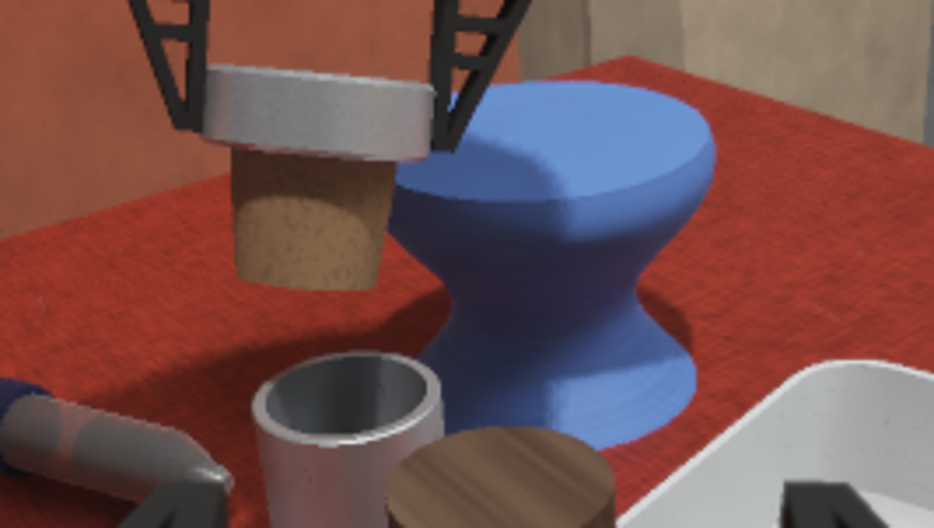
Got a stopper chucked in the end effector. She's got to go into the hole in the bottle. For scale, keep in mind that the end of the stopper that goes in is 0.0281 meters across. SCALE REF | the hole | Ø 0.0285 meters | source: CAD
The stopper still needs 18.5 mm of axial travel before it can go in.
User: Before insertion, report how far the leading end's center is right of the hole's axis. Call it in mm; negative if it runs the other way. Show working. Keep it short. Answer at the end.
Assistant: Leading end at [306, 280], hole at [346, 394]
Gap along the axis ≈ 18.5 mm
Pushed straight in, it lands at [319, 374]
Its miss has a component of 24.2 px left
Scale that way ≈ 5.67 px/mm
Offset = 24.2 / 5.67 = 4.3 mm
So: -4.3

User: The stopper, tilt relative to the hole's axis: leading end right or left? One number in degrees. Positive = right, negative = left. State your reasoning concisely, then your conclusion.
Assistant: Leading end at [306, 280]
30 mm back along its center line: [317, 105]
If it were straight, that would be at [283, 114]
The difference has a component of 35.6 px right
At about 6.02 px/mm, that's 35.6 / 6.02 = 5.9 mm
Its rear end leans asin(5.9 / 30) = 11° that way, so its leading end points left
So: -11

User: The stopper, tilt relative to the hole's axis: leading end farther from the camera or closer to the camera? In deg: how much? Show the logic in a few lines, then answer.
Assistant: If it were straight, the stopper would be seen about 66° from end-on
It's seen about 83° from end-on
Its rear end leans 83 - 66 = 17° farther from the camera, so its leading end points closer to the camera
So: closer, 17°

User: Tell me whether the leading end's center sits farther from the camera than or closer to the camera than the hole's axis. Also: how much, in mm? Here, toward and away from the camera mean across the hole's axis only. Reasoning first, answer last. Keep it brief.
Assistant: Leading end at [306, 280], hole at [346, 394]
Gap along the axis ≈ 18.5 mm
Pushed straight in, it lands at [319, 374]
Its miss has a component of 23.6 px farther from the camera
Scale that way ≈ 2.65 px/mm
Offset = 23.6 / 2.65 = 8.9 mm
So: farther, 8.9 mm

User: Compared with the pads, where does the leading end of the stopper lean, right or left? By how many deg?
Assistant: 0°
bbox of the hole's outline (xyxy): [265, 356, 426, 435]
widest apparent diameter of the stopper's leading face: 140 px
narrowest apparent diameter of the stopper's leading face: 17 px
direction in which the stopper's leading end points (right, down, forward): [-0.09, 0.98, 0.19]
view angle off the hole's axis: 62°
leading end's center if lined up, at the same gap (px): [333, 298]
